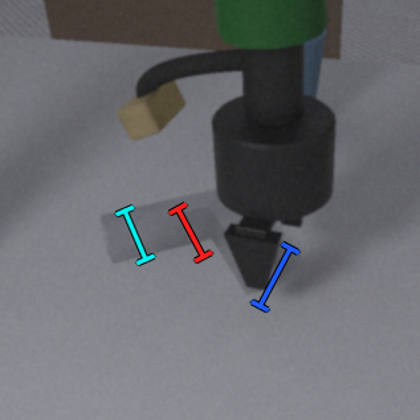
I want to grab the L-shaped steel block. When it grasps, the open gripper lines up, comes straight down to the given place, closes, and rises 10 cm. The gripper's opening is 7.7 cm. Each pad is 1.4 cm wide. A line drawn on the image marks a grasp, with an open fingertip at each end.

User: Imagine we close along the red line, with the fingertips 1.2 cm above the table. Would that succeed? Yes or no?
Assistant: Yes
